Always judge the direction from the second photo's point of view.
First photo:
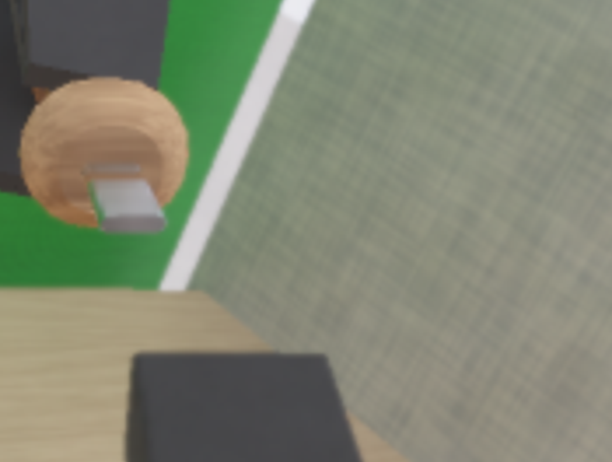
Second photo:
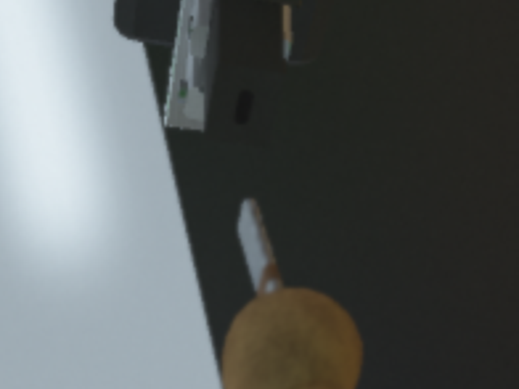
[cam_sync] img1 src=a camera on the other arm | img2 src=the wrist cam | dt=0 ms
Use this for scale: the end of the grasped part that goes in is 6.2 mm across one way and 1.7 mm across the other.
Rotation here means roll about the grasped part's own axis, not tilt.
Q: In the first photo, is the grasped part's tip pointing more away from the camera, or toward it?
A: Toward
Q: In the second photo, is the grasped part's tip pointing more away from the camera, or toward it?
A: Away
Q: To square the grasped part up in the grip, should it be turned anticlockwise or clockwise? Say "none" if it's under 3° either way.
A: Anticlockwise
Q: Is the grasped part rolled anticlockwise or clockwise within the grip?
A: Clockwise
